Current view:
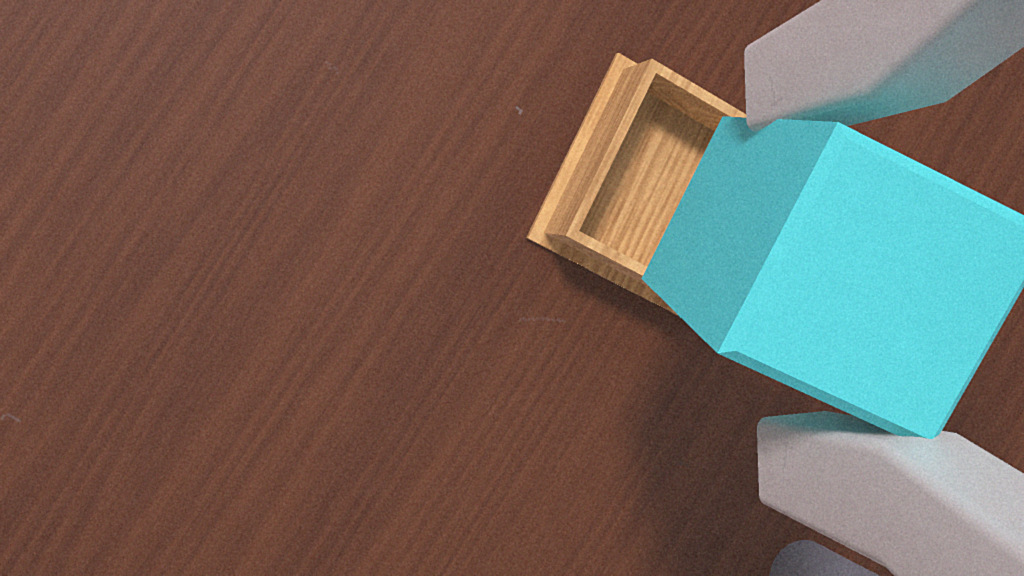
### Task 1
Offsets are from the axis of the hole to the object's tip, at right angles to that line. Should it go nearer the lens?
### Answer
No
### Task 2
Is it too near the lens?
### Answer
Yes
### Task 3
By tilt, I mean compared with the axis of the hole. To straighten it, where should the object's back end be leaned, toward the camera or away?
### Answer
It should be leaned away from the camera.
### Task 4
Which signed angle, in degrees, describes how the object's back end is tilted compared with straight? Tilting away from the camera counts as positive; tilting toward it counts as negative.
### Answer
-11°
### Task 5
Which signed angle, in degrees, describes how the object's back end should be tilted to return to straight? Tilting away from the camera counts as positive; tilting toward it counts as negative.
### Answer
+11°
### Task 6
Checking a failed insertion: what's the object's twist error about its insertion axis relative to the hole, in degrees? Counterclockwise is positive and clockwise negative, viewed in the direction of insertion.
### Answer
2°
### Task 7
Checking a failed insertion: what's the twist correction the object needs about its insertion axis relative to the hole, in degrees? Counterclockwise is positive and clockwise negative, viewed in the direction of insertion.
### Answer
-2°
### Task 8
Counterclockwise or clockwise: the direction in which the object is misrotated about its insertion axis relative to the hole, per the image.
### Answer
counterclockwise
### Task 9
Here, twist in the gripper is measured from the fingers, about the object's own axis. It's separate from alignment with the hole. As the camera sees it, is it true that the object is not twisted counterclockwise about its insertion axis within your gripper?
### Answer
Yes
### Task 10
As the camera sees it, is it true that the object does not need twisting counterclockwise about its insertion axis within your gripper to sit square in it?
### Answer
No
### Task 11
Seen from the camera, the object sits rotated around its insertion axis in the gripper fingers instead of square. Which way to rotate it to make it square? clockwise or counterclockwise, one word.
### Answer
counterclockwise
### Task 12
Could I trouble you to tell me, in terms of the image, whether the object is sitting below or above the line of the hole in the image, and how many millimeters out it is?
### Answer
Below, 5.6 mm
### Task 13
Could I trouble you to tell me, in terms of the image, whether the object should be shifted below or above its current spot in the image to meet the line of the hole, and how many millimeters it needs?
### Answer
Above, 5.6 mm
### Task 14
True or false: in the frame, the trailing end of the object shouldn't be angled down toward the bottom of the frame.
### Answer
True
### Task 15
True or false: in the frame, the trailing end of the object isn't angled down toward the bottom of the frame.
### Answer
False
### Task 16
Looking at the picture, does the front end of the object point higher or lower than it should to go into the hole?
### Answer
higher
